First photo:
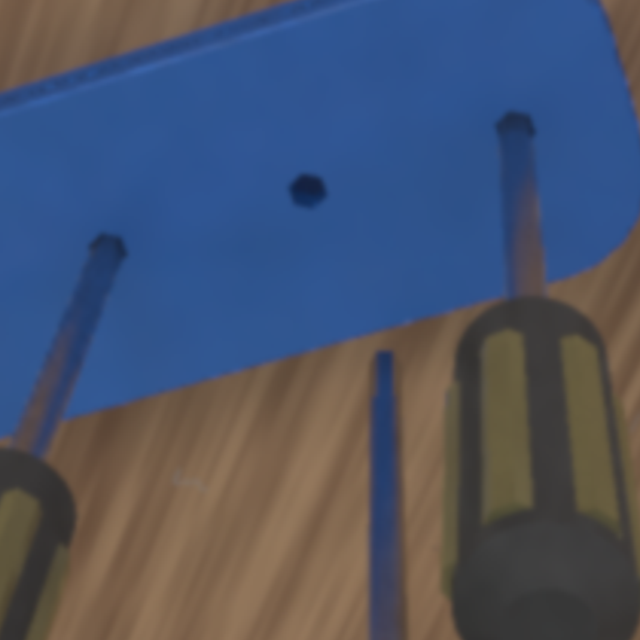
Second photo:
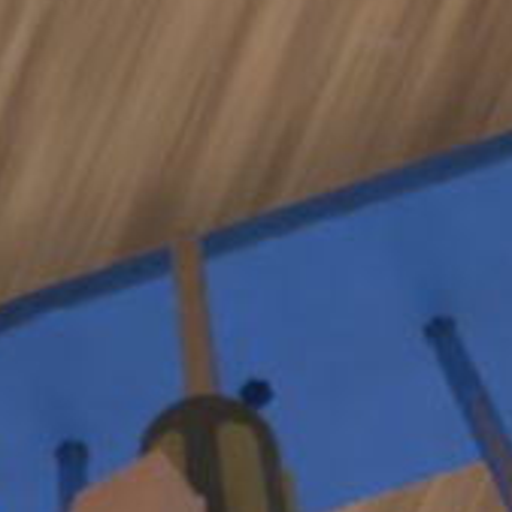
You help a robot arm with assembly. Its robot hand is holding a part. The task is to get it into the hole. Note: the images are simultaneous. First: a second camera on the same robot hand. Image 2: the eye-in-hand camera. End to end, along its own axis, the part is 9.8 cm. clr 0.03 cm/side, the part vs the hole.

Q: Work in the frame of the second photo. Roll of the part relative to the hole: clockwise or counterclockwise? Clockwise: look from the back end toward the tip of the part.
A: counterclockwise

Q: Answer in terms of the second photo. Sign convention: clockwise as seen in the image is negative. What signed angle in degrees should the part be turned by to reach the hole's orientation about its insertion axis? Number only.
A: -14

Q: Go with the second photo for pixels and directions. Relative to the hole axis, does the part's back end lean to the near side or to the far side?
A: near side

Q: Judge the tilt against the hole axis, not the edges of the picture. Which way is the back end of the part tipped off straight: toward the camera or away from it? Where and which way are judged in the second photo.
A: The back end is tipped toward the camera.

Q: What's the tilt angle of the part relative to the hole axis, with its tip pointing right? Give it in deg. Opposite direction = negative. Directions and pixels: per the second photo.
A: 2

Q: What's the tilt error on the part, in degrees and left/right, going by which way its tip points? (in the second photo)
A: 2° right

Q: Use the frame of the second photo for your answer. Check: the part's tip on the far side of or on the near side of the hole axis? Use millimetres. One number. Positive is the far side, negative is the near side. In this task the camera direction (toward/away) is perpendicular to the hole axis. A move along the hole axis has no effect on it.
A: -21.0

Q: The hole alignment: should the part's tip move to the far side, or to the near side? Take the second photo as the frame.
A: far side
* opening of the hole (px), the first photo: [307, 191]
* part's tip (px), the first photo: [385, 362]
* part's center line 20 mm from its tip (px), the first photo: [386, 457]
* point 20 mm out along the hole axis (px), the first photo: [293, 265]
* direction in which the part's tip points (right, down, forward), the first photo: [0.01, -0.48, 0.88]
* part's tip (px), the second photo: [185, 239]
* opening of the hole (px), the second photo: [255, 393]
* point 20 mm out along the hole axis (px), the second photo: [275, 473]
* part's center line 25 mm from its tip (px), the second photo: [193, 315]
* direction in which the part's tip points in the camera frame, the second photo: [-0.02, -0.22, 0.97]
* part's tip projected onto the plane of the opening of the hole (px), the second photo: [185, 238]
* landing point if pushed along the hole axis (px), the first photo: [385, 361]

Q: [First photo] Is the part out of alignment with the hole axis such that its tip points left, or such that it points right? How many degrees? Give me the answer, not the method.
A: 3 degrees left

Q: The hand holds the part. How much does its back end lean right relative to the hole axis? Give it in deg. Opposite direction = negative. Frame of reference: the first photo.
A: 3
